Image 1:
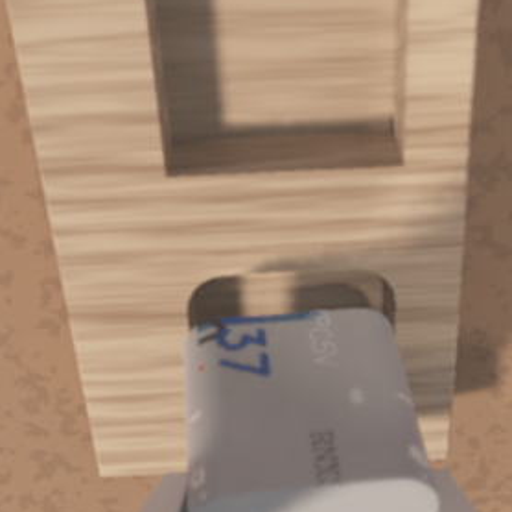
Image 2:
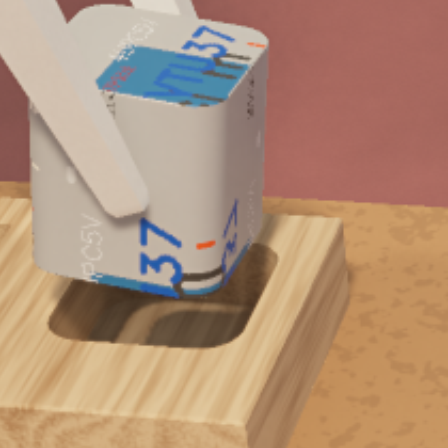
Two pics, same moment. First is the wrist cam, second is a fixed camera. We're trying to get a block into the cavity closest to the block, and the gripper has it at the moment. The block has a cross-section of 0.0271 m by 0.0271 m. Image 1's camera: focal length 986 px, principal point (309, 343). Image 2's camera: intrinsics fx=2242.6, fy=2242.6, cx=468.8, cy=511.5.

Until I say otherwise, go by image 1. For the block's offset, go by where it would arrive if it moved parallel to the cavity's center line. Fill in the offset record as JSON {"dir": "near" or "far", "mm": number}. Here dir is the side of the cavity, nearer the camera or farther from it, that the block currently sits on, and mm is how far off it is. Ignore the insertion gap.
{"dir": "near", "mm": 0.9}
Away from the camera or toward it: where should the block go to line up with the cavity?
Away from it
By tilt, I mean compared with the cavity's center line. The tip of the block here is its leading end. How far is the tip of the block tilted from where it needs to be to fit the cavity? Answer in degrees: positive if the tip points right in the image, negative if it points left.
-3.7°
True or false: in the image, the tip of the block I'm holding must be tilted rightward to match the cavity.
True
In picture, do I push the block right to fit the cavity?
Yes
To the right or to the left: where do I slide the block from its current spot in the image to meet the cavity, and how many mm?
To the right, 0.8 mm
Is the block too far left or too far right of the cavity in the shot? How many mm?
Left, 0.8 mm
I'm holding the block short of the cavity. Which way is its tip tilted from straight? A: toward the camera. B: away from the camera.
A
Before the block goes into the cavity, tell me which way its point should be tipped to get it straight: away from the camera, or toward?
Away
